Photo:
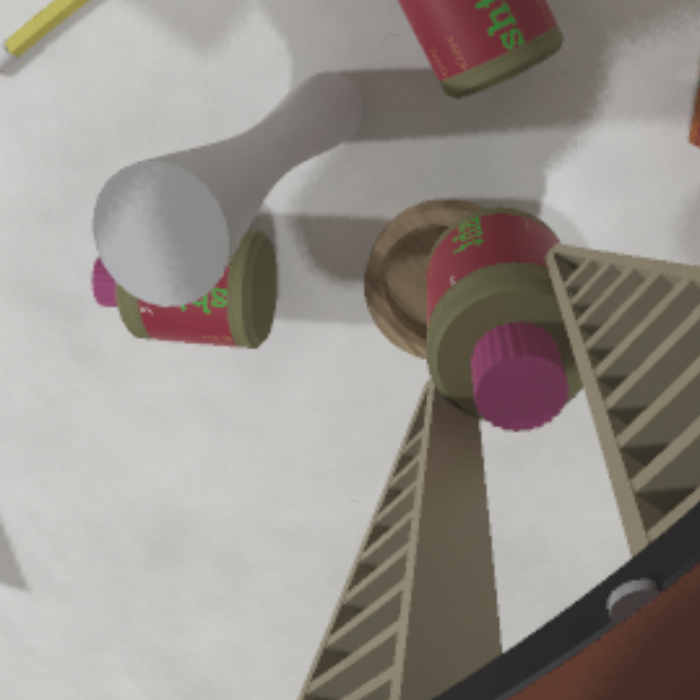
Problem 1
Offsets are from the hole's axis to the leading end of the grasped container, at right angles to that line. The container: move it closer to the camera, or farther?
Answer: Farther

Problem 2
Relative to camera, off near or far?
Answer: Near

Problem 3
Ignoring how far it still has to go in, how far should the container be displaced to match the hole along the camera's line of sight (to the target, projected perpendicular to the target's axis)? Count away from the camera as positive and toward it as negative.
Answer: +15.9 mm

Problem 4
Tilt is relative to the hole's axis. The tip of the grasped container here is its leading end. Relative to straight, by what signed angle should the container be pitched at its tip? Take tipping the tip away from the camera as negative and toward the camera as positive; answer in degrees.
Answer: -5°

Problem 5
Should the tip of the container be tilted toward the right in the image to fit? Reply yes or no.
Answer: yes

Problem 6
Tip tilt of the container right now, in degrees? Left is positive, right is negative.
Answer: +2°

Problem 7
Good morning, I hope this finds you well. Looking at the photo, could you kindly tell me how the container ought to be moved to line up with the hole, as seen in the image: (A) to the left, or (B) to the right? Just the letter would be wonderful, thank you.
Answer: A

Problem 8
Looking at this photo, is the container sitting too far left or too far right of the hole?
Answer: It's sitting too far right.

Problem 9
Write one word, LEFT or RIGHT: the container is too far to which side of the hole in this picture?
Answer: RIGHT
